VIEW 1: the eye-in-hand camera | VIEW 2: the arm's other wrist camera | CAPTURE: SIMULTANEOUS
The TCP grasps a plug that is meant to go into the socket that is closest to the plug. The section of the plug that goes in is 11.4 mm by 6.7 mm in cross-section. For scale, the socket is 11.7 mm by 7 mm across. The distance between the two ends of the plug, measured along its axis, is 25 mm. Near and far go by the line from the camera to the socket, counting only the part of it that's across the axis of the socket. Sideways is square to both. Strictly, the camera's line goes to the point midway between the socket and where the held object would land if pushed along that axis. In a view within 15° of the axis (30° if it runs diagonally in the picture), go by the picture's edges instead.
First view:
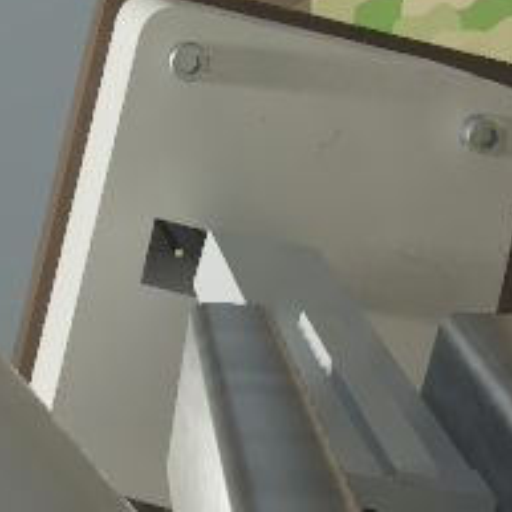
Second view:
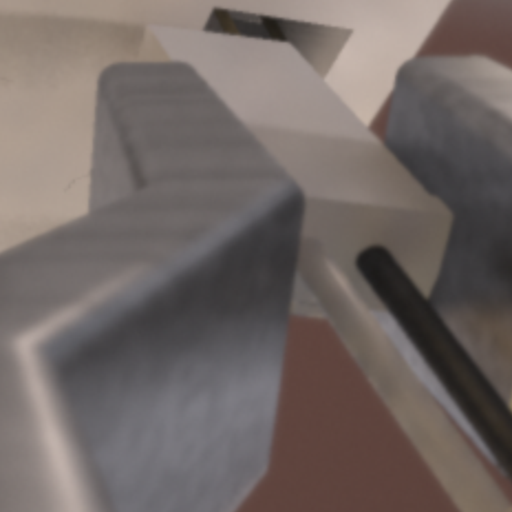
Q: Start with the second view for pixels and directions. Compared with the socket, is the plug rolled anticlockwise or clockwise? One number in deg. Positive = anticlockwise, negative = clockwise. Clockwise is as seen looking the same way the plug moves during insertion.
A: 3
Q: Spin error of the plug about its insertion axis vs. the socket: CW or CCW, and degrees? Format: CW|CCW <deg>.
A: CCW 3
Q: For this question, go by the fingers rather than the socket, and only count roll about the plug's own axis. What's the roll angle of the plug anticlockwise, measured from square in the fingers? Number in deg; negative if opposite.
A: -9
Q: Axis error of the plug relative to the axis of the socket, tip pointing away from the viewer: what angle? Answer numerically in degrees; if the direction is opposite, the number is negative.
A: 11
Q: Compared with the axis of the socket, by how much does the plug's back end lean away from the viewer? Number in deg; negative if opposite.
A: -11
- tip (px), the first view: [254, 264]
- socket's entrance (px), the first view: [202, 264]
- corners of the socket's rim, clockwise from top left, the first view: [155, 217], [265, 245], [250, 312], [140, 283]
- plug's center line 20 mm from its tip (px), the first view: [358, 455]
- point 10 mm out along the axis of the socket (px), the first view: [238, 320]
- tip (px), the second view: [204, 70]
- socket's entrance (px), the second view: [265, 54]
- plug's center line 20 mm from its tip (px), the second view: [305, 209]
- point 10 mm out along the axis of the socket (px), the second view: [310, 139]
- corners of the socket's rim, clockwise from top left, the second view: [214, 6], [354, 29], [312, 98], [178, 77]
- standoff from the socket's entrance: 1.0 mm
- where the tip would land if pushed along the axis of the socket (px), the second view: [201, 62]
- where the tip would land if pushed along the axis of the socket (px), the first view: [250, 259]
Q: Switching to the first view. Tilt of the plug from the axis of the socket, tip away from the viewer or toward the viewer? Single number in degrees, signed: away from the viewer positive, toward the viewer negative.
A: -11
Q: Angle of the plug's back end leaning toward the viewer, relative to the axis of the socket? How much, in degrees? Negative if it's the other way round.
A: -11
